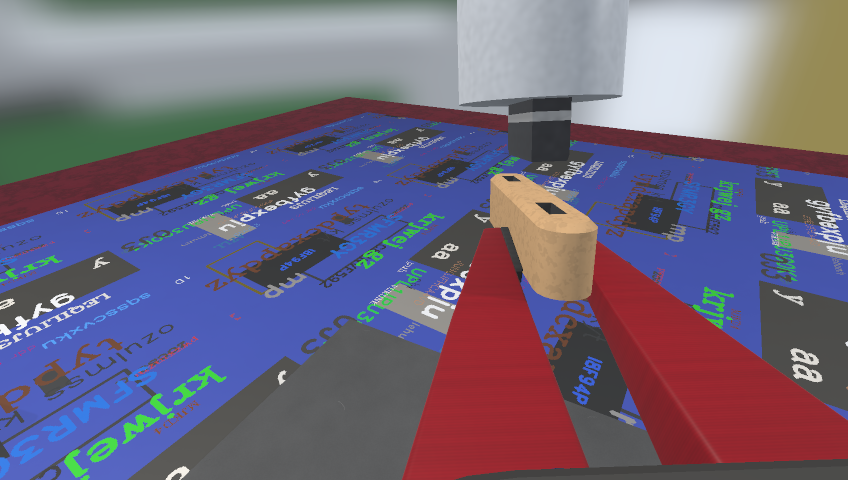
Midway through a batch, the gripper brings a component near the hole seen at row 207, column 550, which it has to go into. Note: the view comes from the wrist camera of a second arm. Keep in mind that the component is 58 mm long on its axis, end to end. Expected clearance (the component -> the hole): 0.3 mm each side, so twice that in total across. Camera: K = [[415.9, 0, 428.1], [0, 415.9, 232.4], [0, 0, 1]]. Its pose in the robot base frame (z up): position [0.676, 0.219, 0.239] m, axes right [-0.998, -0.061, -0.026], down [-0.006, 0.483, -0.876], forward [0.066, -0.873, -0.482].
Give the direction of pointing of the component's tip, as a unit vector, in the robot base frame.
[-0.03, 0.25, -0.97]
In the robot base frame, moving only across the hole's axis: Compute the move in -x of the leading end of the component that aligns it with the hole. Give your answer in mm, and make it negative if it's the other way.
13.3
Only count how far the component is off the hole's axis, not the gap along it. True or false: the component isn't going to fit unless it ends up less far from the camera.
False
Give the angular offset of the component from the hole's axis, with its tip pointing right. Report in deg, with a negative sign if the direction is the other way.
2
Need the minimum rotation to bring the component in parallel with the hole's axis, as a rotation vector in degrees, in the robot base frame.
[-2, -1, 0]
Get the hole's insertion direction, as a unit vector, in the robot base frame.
[-0.01, 0.21, -0.98]
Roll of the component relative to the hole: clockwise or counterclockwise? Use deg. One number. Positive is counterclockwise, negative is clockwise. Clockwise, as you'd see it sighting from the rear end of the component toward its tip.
-1
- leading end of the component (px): x=534, y=157
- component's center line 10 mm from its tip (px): x=537, y=51
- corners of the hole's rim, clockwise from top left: x=534, y=202, x=551, y=202, x=567, y=213, x=549, y=214
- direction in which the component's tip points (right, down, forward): [0.04, 0.97, 0.25]
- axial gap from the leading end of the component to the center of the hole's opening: 17.3 mm
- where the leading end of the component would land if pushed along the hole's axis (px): x=527, y=310
